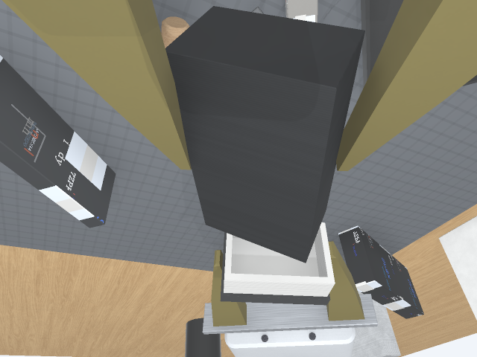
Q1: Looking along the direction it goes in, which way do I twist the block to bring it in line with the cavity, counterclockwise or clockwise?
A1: Twist it 24.3° counterclockwise.
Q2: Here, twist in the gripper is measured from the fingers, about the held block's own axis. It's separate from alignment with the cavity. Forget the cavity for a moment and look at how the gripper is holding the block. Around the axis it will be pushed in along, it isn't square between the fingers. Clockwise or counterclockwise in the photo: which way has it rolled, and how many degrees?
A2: clockwise, 24.3 degrees
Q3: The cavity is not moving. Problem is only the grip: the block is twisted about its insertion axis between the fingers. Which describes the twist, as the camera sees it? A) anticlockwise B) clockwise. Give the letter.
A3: B
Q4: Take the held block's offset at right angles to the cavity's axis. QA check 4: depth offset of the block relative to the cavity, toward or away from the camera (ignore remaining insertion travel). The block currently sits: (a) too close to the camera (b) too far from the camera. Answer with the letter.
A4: a
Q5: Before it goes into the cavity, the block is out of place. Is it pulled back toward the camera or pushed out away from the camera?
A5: Pulled back
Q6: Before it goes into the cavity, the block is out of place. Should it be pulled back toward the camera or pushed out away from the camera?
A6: Pushed out
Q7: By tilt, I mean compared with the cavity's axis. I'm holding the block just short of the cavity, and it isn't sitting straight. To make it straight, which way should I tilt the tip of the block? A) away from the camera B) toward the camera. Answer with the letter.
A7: B
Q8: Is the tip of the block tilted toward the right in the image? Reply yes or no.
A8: yes
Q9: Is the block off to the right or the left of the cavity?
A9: It's off to the left.
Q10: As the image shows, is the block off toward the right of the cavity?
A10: No
